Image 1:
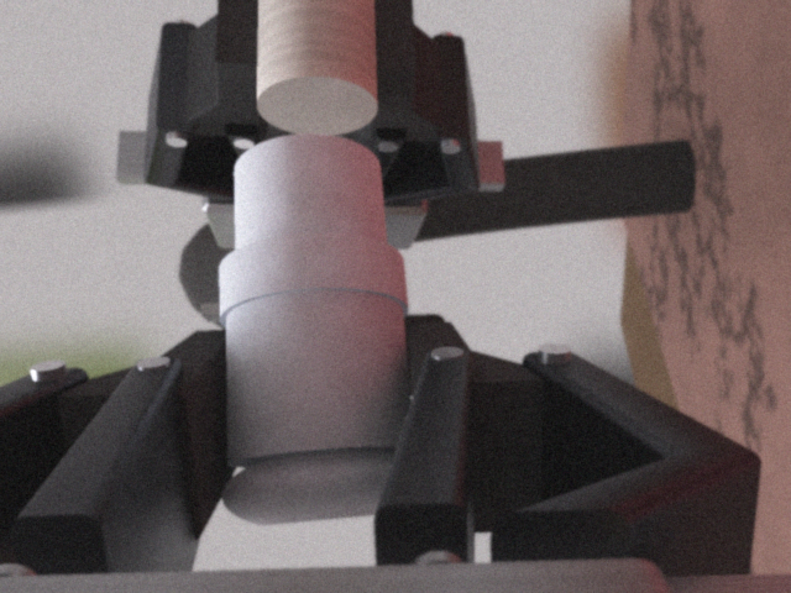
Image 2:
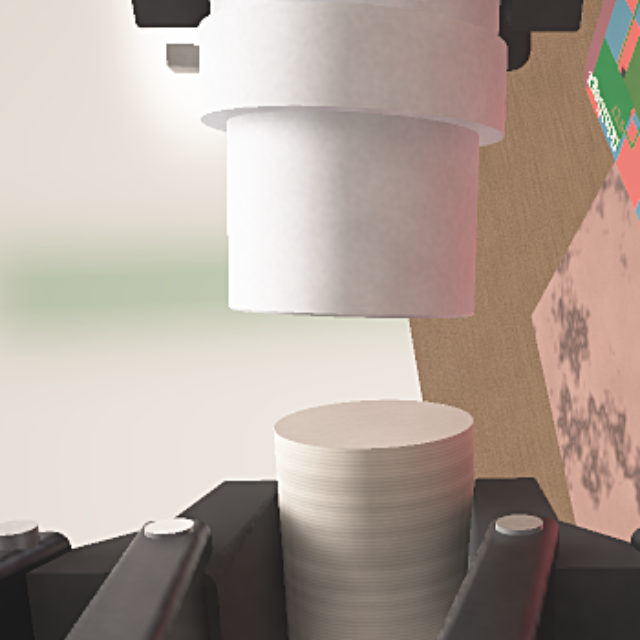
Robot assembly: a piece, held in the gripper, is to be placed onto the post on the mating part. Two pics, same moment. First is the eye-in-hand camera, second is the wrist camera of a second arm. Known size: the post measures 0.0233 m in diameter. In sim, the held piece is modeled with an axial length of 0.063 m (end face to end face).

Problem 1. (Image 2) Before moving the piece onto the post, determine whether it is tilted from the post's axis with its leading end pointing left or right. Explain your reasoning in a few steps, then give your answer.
Leading end at (353, 311)
30 mm back along its center line: (356, 34)
If it were straight, that would be at (340, 29)
The difference has a component of 16.1 px right
At about 9.38 px/mm, that's 16.1 / 9.38 = 1.7 mm
Its rear end leans asin(1.7 / 30) = 3° that way, so its leading end points left
So: left
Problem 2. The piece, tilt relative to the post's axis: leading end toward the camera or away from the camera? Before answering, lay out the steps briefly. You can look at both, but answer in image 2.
Leading end at (353, 311)
30 mm back along its center line: (356, 34)
If it were straight, that would be at (340, 29)
The difference has a component of 3.5 px away from the camera
At about 1.28 px/mm, that's 3.5 / 1.28 = 2.7 mm
Its rear end leans asin(2.7 / 30) = 5° that way, so its leading end points toward the camera
So: toward
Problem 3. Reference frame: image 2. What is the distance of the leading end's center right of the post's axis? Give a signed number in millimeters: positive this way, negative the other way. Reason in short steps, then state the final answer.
Leading end at (353, 311), post at (374, 421)
Gap along the axis ≈ 13.1 mm
Pushed straight on, it lands at (358, 422)
Its miss has a component of 16.0 px left
Scale that way ≈ 8.55 px/mm
Offset = 16.0 / 8.55 = 1.9 mm
So: -1.9
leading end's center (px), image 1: (308, 172)
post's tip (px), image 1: (317, 108)
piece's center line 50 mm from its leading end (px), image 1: (322, 437)
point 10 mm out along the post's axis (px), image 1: (318, 156)
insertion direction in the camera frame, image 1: [-0.03, -0.98, 0.22]
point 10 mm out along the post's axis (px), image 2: (371, 337)
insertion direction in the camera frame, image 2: [0.01, 0.97, 0.26]
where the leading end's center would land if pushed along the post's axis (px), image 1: (308, 109)
